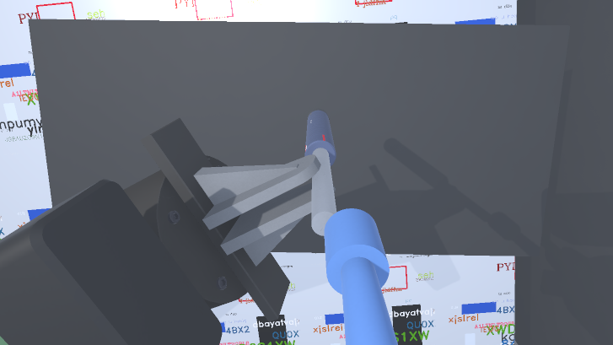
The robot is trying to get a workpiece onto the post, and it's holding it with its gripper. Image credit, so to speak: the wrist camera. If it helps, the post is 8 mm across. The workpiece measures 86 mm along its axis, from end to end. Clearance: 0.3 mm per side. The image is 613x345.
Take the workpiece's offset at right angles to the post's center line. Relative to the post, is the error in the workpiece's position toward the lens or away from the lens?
Away from the lens
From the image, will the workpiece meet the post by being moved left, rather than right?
Yes
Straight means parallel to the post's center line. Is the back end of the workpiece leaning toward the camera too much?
No
